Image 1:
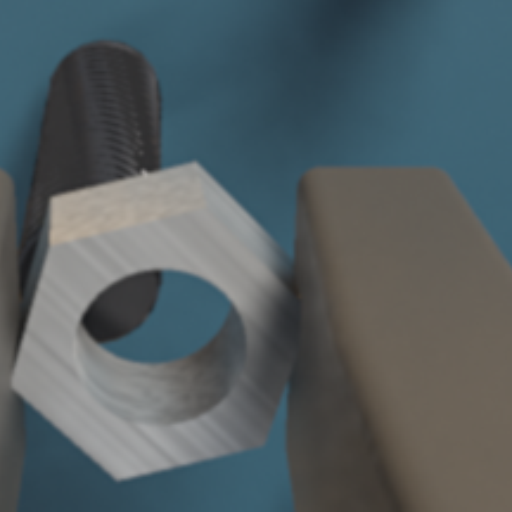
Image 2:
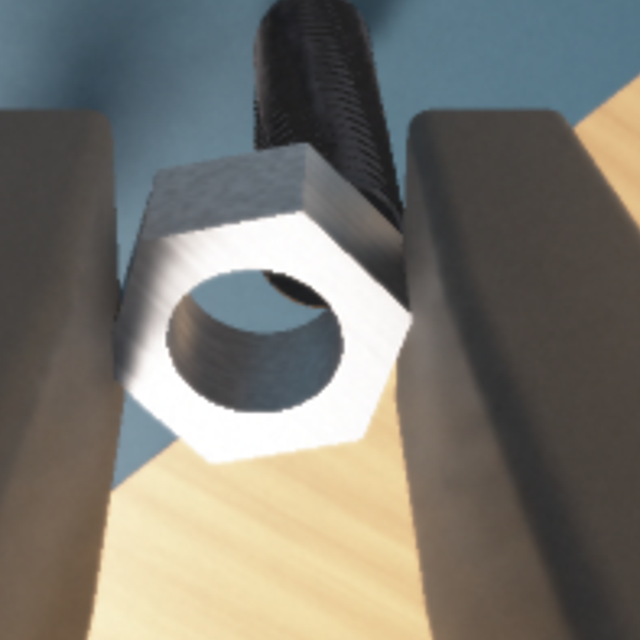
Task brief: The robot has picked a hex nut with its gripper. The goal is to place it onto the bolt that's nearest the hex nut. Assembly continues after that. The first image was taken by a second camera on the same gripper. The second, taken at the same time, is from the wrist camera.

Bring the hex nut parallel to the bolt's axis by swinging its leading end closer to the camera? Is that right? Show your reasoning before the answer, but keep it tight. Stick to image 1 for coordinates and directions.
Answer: If it were straight, the hex nut would be seen about 27° from end-on
It's seen about 24° from end-on
Its tail end leans 27 - 24 = 3° closer to the camera, so its leading end points farther from the camera
So: yes
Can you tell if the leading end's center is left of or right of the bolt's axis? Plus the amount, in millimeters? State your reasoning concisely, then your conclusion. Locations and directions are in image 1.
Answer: Leading end at (153, 292), bolt at (87, 283)
Gap along the axis ≈ 1.9 mm
Pushed straight on, it lands at (153, 278)
Its miss has a component of 65.3 px right
Scale that way ≈ 15.23 px/mm
Offset = 65.3 / 15.23 = 4.3 mm
So: right, 4.3 mm
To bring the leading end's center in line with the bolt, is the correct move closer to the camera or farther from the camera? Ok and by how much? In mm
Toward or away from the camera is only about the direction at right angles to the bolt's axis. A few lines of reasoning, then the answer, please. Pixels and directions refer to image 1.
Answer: Image 1: leading end at (153, 292), bolt at (87, 283)
Image 2: leading end at (262, 264), bolt at (330, 245)
Let g be the gap along the axis, d the offset away from image 1's camera, and s the offset to the right in image 1
s ≈ 4.3 mm
In image 1 it looks 0.2 mm out along the axis: 0.46 g + 0.89 d - 0.04 s = 0.2
In image 2 it looks 0.8 mm out along the axis: 0.47 g - 0.87 d - 0.14 s = 0.8
Solving: g = 1.9 mm, d = -0.6 mm
So: farther, 0.6 mm
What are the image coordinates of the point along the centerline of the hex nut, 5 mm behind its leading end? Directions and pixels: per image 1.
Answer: (157, 324)
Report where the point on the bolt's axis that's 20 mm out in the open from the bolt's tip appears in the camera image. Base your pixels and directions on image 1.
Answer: (72, 451)
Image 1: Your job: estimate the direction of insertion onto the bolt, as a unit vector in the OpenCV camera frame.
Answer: [0.00, -0.45, 0.89]
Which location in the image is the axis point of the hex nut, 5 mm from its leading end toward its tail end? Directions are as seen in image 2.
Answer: (258, 309)
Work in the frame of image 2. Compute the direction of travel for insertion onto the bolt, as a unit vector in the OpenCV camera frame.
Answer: [0.00, -0.45, 0.89]
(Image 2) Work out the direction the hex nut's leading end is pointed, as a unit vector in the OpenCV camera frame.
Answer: [0.05, -0.51, 0.86]
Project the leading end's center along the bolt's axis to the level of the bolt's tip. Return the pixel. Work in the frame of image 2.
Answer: (262, 250)
